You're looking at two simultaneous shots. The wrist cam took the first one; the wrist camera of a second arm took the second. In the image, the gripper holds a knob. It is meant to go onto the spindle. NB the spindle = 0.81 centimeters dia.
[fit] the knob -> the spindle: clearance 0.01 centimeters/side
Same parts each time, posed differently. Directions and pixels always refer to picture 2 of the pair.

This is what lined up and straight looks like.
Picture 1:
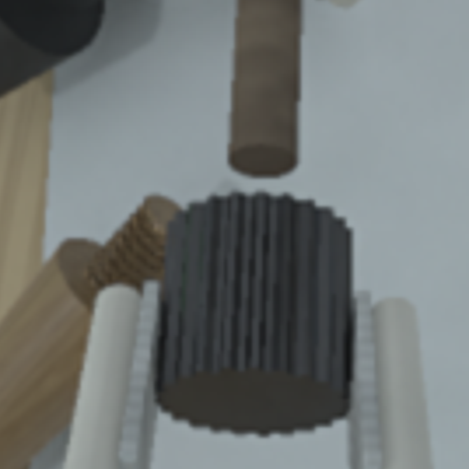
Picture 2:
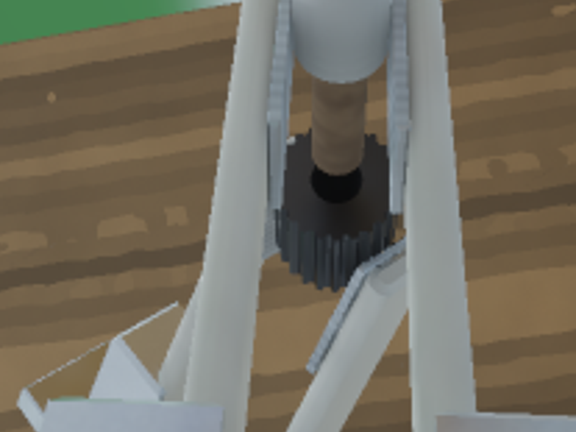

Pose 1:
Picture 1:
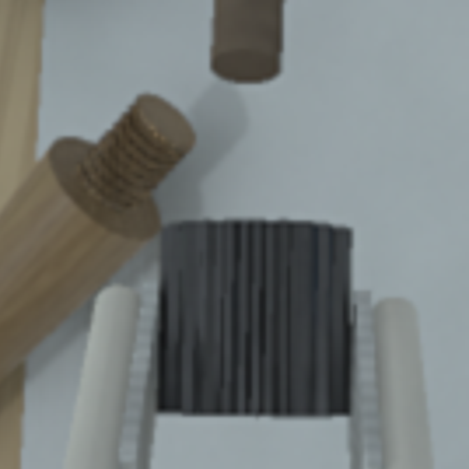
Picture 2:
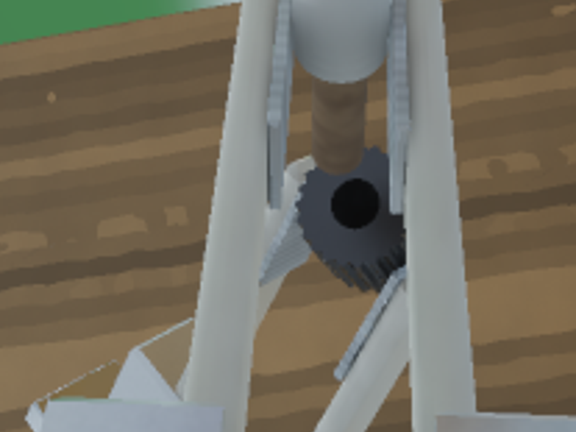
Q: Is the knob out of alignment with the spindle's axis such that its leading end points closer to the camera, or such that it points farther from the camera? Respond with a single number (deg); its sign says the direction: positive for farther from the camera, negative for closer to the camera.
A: -11

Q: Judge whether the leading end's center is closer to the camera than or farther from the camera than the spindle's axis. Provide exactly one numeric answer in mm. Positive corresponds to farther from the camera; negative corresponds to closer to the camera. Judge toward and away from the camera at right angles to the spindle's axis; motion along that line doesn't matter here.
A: 0.5

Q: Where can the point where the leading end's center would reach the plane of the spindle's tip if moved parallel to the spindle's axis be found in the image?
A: (358, 148)

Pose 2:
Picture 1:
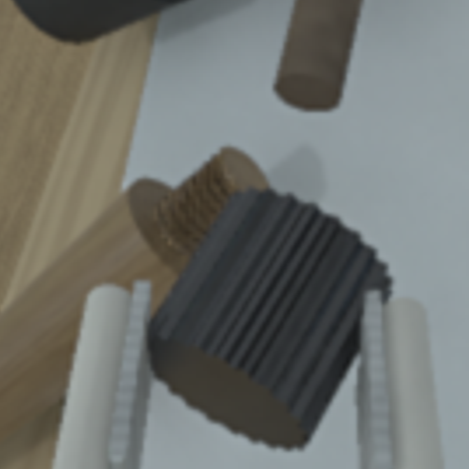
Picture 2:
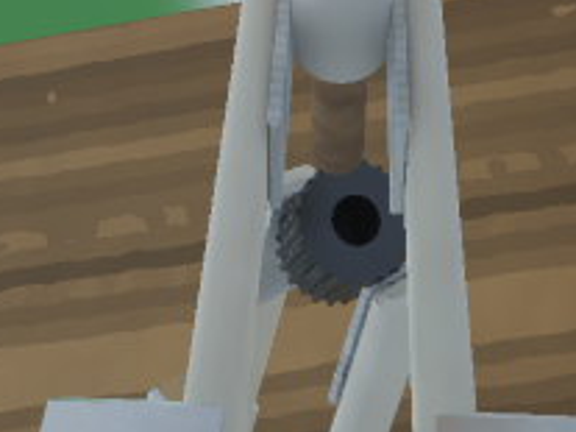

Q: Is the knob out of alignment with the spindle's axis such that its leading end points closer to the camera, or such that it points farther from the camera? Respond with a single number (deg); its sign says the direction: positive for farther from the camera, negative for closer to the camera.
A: -12

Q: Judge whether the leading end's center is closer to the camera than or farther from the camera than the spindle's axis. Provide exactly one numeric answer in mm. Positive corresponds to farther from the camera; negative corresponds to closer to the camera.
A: -2.1

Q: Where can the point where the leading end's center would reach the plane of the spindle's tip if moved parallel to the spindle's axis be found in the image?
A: (359, 164)

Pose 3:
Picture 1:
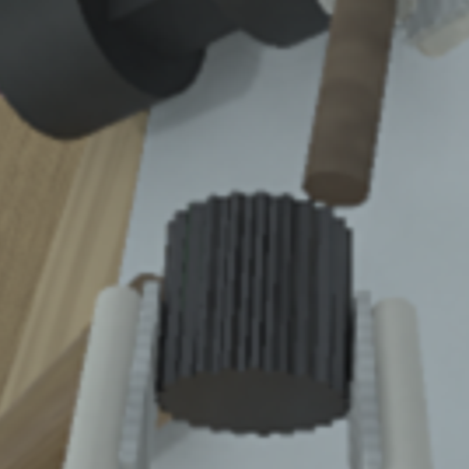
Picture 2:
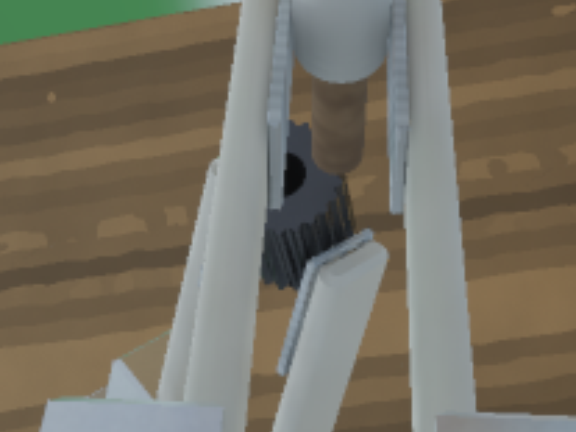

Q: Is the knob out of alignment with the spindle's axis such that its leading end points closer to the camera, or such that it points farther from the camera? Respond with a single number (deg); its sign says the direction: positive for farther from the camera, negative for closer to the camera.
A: 3

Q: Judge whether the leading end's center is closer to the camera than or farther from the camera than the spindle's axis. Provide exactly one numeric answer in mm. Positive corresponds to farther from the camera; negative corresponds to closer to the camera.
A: 1.7

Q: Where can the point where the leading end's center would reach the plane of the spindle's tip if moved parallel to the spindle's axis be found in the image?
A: (279, 141)

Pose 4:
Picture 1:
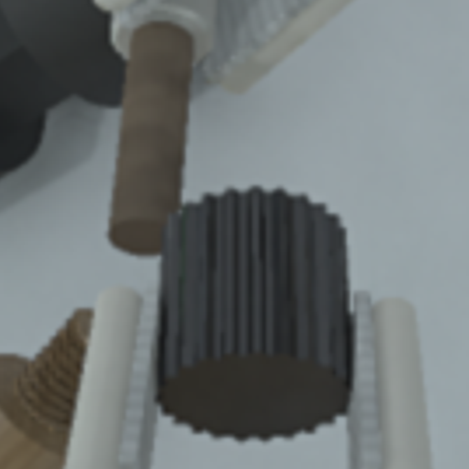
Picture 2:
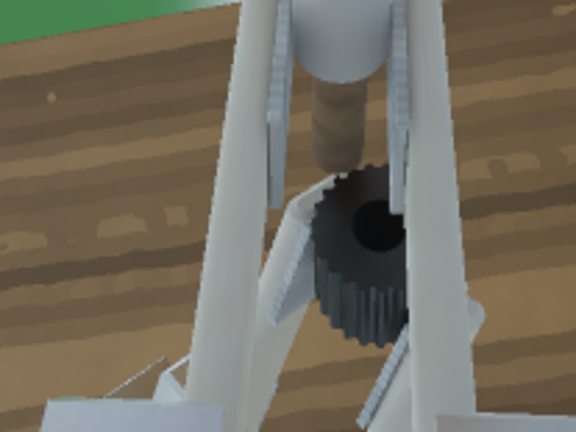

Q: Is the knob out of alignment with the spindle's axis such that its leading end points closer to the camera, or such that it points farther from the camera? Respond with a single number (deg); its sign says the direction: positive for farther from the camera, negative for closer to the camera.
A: 2

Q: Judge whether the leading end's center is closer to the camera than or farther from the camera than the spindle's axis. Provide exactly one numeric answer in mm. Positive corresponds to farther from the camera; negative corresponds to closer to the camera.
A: -10.9

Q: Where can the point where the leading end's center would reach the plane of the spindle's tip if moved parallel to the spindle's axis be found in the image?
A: (380, 220)

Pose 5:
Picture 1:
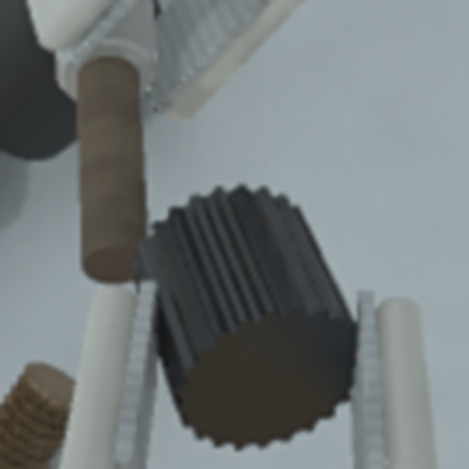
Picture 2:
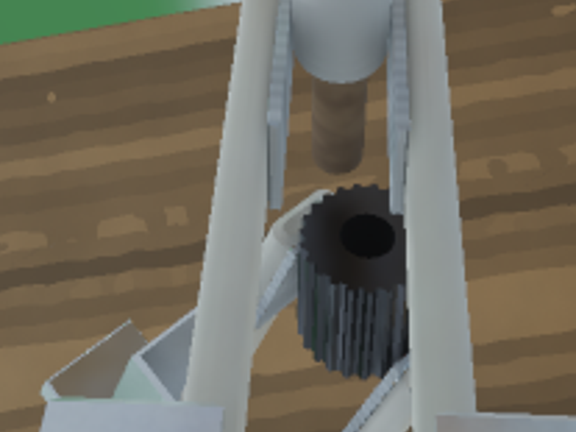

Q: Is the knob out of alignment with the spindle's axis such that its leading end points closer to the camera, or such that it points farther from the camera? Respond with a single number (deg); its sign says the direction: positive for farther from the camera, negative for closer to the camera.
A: 16

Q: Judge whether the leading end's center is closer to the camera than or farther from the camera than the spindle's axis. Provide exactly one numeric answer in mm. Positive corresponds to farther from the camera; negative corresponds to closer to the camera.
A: -11.9

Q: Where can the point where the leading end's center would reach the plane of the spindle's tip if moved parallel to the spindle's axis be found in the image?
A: (368, 226)
